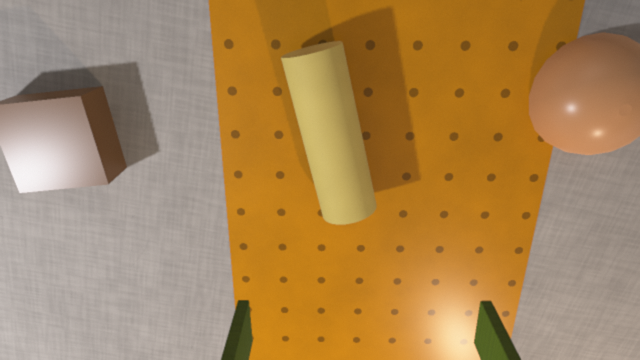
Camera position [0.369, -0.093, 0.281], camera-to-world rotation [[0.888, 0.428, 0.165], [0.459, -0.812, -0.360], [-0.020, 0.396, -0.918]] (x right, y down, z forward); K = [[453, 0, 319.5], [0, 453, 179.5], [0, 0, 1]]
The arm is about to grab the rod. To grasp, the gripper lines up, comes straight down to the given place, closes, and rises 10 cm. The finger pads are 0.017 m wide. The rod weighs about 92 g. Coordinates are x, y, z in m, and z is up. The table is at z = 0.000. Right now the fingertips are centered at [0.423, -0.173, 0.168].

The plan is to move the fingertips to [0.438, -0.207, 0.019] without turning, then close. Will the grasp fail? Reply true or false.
false

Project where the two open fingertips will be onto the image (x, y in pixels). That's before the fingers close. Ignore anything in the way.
[286, 208] and [395, 208]

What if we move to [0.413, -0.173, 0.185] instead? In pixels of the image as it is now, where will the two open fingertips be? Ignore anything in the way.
[206, 346] and [461, 347]
